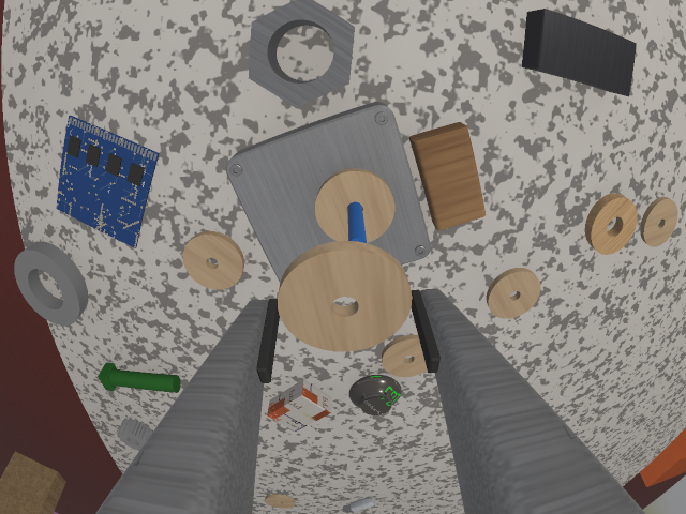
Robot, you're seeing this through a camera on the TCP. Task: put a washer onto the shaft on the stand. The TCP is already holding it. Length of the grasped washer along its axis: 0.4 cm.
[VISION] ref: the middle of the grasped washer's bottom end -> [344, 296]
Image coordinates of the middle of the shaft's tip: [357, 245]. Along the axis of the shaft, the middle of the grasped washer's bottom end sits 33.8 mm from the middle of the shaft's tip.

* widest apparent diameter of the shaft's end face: 18 px
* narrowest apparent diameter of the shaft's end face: 16 px
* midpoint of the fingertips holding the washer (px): [344, 301]
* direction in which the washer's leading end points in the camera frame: [-0.03, -0.55, 0.83]
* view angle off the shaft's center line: 28°
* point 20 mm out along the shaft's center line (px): [360, 277]
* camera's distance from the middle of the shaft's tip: 12.6 cm
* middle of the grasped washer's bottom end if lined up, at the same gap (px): [362, 306]
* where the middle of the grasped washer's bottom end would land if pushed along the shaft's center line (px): [343, 236]
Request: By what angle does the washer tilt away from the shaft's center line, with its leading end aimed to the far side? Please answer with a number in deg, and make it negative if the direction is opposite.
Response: -4
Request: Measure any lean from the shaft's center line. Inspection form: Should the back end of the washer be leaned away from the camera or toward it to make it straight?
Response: The back end should be leaned 4° toward the camera.
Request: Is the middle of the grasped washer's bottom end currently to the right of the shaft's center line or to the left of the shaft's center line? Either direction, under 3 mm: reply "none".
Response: left
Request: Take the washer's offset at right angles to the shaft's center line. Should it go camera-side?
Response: No.
